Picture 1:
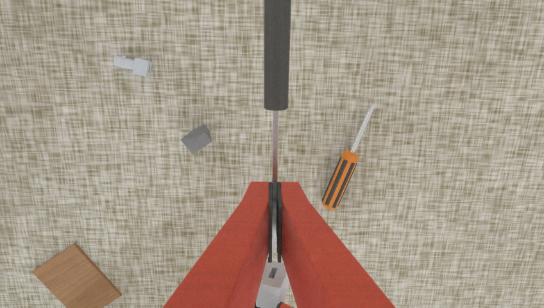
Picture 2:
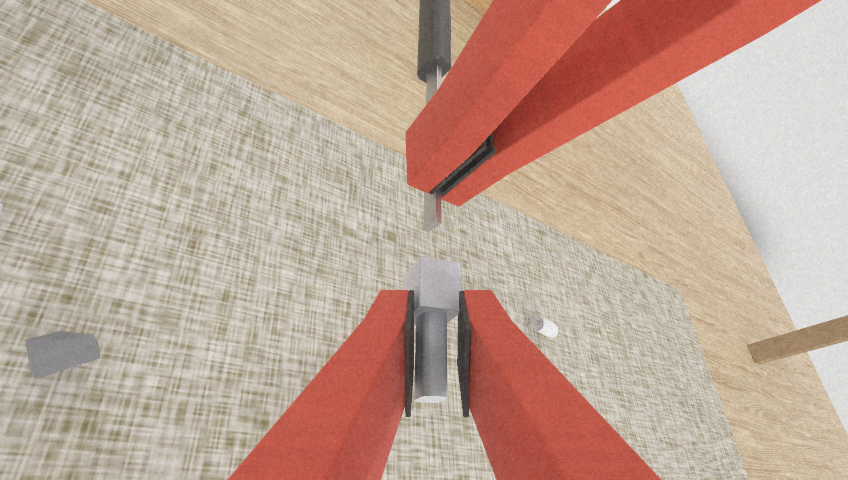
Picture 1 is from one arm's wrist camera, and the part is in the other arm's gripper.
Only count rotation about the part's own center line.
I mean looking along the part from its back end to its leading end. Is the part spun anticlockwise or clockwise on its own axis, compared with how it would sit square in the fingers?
clockwise
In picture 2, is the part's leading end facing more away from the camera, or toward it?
away
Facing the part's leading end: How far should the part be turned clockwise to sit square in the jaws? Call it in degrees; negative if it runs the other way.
19
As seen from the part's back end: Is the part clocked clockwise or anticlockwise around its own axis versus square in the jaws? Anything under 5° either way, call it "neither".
clockwise
